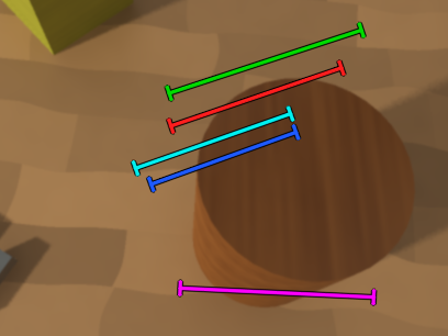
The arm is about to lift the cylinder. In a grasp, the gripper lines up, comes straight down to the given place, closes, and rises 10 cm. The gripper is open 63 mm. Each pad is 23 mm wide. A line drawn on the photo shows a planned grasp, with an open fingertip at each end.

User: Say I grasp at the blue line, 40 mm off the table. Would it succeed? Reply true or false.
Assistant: false
